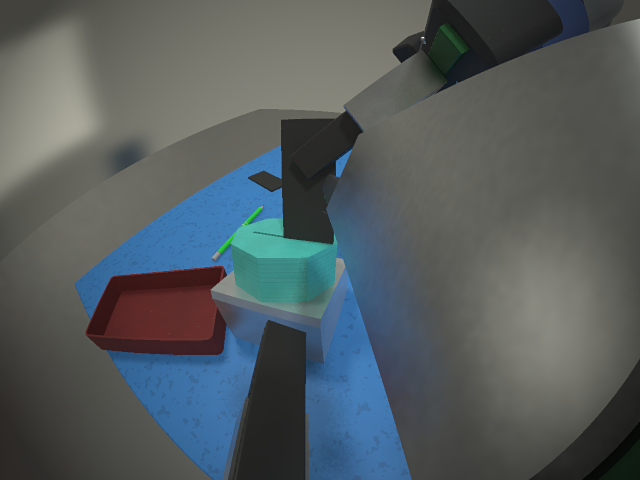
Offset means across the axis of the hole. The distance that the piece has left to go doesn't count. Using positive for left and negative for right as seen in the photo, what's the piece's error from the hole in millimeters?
-26.4 mm
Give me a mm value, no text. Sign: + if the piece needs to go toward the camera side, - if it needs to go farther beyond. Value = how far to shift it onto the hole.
-13.0
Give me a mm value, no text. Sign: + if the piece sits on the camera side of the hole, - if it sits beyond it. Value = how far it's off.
13.0
